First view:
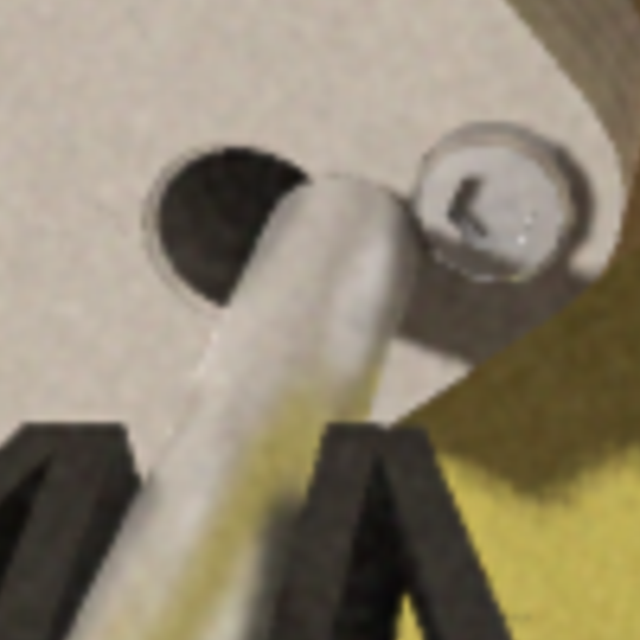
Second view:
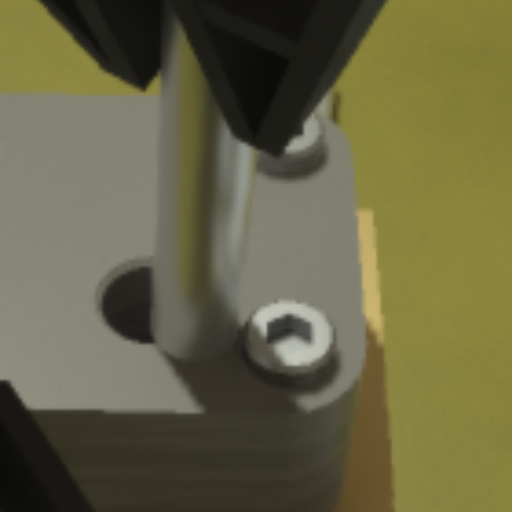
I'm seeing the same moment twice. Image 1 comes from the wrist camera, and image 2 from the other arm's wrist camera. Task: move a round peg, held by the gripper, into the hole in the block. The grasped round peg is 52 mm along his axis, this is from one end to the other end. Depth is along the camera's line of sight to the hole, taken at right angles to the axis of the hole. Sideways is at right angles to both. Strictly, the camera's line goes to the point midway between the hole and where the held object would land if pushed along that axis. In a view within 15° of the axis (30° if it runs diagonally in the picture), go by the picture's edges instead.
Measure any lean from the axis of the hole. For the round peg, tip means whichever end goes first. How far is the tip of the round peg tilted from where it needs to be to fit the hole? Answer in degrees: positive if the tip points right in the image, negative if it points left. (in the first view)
-1.9°
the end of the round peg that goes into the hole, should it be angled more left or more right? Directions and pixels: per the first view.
right
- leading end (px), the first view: (343, 247)
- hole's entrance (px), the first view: (247, 236)
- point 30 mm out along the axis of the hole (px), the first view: (33, 589)
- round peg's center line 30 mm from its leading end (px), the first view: (199, 605)
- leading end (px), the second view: (194, 326)
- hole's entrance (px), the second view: (152, 300)
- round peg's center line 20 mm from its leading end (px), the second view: (209, 116)
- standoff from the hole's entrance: 0.3 mm
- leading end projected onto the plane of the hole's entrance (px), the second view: (194, 328)
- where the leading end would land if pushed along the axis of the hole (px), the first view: (344, 245)
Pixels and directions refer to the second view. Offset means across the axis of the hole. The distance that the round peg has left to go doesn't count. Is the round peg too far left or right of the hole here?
right
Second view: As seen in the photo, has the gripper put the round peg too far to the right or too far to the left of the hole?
It has put it too far to the right.
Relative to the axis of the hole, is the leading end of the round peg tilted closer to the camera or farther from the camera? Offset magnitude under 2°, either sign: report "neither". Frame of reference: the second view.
neither
